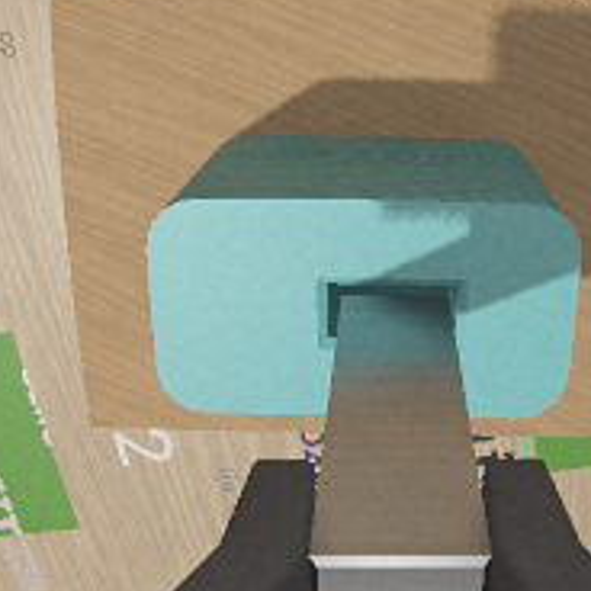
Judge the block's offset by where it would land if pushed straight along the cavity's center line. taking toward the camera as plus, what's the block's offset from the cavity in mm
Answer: +2.0 mm
